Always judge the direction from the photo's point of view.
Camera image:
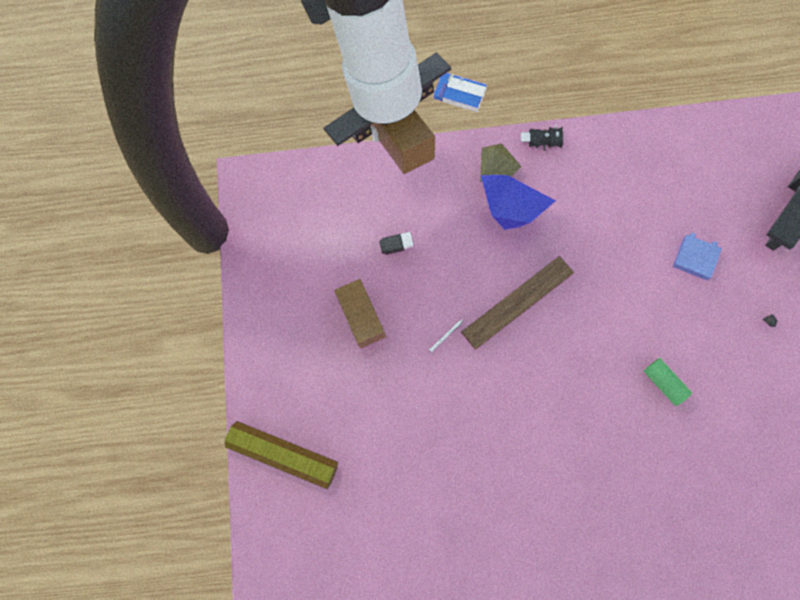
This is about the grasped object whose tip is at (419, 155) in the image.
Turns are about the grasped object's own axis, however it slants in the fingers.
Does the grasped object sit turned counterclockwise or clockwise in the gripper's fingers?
Clockwise
